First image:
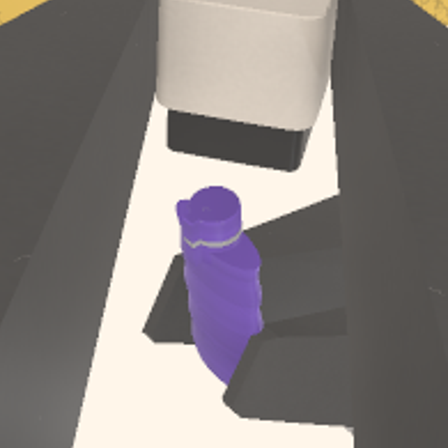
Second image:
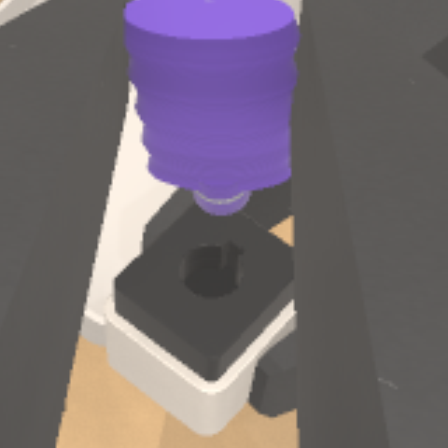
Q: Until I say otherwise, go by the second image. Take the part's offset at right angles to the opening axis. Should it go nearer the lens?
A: Yes

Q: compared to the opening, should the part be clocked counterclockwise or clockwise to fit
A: clockwise

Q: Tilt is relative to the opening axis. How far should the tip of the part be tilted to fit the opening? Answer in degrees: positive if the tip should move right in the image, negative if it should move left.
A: -3.7°

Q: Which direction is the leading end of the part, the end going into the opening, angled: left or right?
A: right

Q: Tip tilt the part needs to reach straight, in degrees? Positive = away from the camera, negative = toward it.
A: -10.9°

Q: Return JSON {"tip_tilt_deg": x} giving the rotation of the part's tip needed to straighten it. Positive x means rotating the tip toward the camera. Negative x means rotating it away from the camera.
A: {"tip_tilt_deg": 10.9}
